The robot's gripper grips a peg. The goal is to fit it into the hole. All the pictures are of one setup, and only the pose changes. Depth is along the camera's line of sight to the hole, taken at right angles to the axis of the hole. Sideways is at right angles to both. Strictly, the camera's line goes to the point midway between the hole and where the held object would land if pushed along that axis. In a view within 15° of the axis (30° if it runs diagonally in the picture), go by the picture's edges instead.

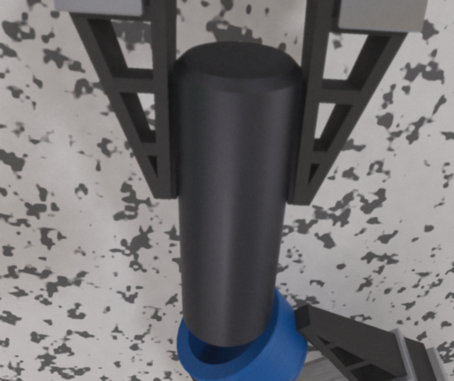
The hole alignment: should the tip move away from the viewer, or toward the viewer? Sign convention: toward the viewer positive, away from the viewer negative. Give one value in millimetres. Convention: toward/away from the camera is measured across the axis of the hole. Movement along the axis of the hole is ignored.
-6.9
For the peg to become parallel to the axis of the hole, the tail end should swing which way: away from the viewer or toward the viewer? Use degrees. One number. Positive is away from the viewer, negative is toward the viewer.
16.1
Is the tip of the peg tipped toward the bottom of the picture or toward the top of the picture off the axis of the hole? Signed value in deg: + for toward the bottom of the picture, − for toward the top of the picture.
28.5
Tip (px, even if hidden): (227, 312)
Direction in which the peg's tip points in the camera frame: [-0.06, 0.82, 0.57]

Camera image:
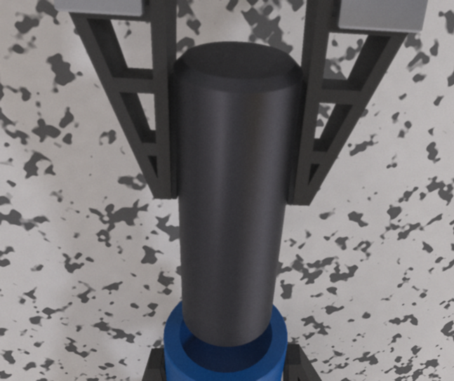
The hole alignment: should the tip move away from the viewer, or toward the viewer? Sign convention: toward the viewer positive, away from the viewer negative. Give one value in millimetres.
0.0
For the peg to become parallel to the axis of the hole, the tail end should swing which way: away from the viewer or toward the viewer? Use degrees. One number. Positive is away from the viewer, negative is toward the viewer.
0.0
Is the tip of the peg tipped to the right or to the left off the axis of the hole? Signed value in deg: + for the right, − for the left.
0.0
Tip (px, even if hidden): (227, 312)
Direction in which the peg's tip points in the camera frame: [-0.06, 0.82, 0.57]

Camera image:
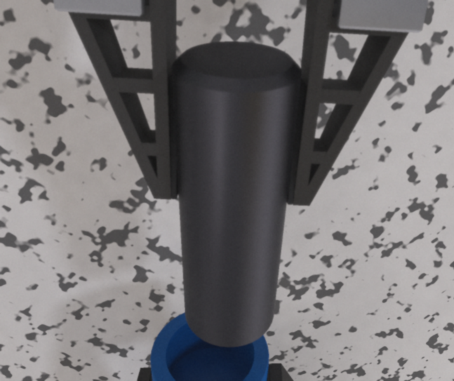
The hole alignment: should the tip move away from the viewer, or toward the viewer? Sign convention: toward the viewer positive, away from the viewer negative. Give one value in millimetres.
-0.8
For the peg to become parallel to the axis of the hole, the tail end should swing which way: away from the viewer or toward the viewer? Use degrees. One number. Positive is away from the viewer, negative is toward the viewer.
-0.1
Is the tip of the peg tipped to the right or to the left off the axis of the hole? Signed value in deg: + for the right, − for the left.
0.6
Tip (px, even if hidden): (229, 313)
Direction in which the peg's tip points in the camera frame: [-0.04, 0.82, 0.57]

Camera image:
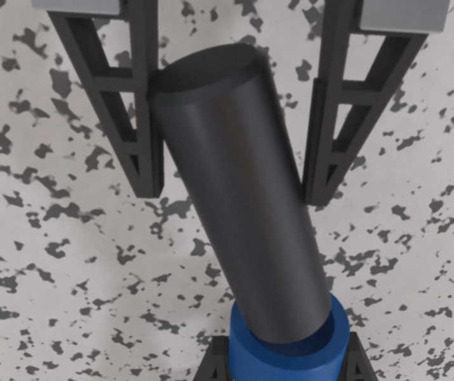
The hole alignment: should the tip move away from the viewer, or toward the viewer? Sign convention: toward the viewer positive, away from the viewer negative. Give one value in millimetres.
-5.9
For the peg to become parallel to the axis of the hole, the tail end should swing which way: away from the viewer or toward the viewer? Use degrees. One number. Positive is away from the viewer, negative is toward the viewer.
4.7
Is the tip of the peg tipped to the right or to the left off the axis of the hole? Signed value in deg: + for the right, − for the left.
18.7
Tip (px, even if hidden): (288, 308)
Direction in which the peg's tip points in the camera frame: [0.27, 0.79, 0.56]
